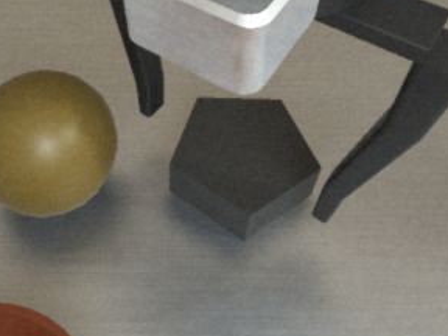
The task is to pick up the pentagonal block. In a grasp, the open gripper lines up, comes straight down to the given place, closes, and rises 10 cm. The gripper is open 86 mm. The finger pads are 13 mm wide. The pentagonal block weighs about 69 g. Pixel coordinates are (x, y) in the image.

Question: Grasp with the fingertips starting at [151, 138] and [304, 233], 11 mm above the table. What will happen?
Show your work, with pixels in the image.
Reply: Way in: clear.
The fingers overlap it by 13 mm from their tips.
Width at the pads: 55 mm
Once gripped, the pads press on it about 20° from head-on.
Weight: about 69 g
Center of mass: [240, 159], 16 mm horizontally from the middle of where it's gripped
The pads can hold that.
Answer: It's held firmly, and lifts cleanly.
